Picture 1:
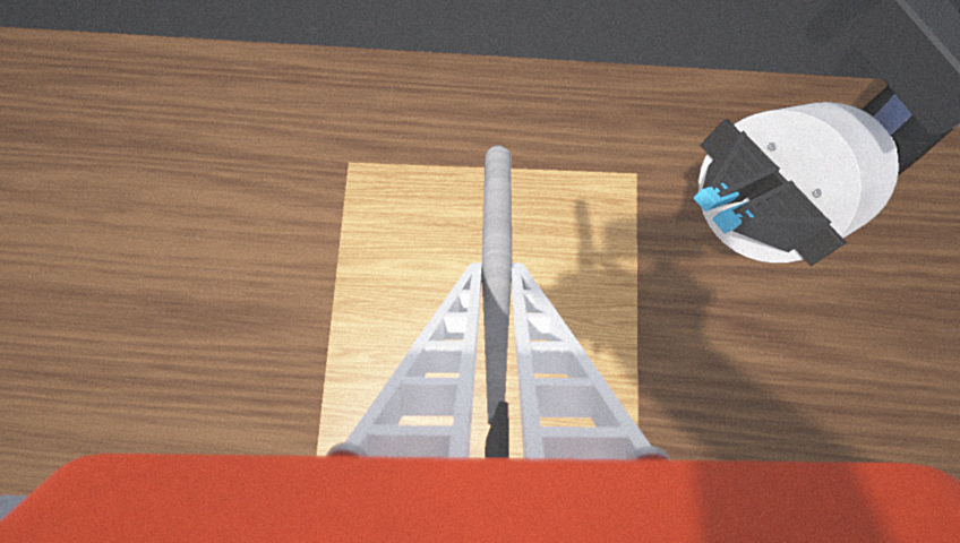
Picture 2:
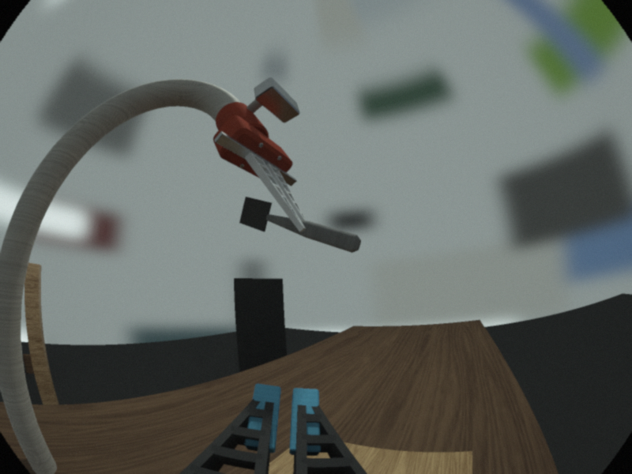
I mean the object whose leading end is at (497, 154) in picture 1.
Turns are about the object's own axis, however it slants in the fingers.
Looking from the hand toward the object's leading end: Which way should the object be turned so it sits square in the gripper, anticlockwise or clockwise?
anticlockwise
